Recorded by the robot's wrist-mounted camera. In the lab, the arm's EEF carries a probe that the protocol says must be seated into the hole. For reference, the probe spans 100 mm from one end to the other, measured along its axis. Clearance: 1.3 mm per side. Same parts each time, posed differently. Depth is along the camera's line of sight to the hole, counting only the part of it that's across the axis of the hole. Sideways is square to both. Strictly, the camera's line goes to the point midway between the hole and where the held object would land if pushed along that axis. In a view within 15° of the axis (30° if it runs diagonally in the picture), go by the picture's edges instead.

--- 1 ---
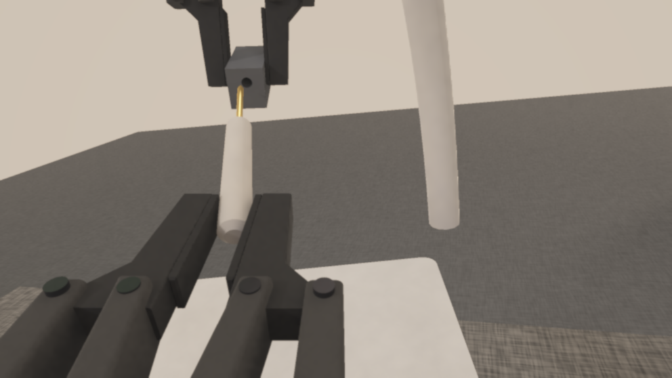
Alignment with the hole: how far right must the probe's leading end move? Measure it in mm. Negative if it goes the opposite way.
2

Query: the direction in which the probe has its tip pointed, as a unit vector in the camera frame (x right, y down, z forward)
[-0.17, -0.62, 0.77]

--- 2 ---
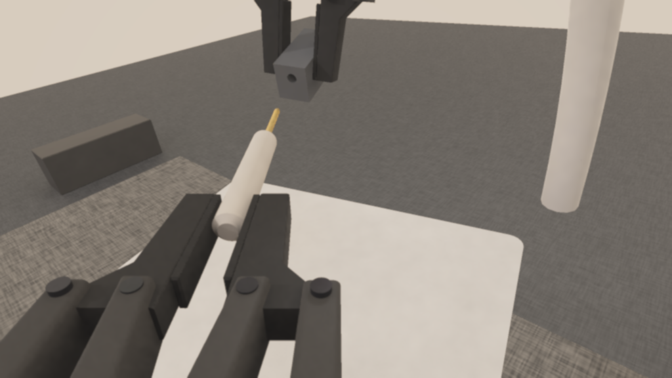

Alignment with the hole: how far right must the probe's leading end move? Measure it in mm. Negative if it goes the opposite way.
-4

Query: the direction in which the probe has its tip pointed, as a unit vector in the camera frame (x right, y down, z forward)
[0.01, -0.51, 0.86]

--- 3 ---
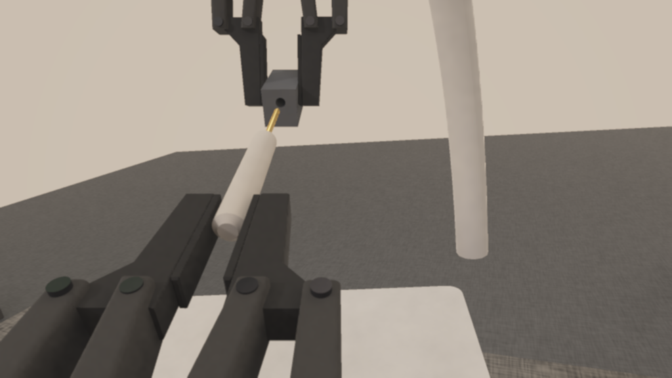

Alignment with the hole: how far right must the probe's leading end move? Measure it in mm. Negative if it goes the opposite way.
0

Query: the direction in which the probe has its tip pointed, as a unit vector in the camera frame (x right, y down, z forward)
[0.01, -0.51, 0.86]

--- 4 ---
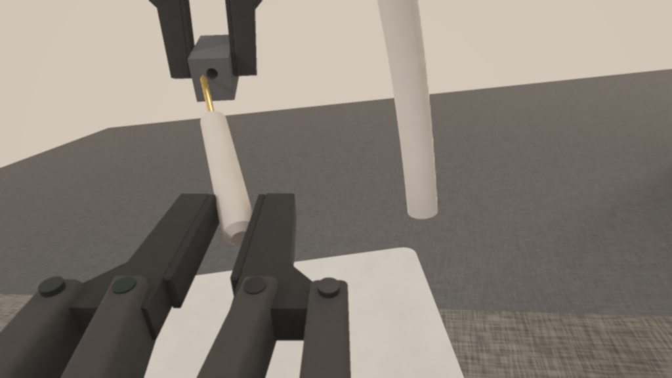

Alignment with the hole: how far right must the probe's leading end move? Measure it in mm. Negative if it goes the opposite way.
4

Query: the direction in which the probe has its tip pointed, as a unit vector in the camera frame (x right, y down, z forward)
[-0.34, -0.65, 0.68]
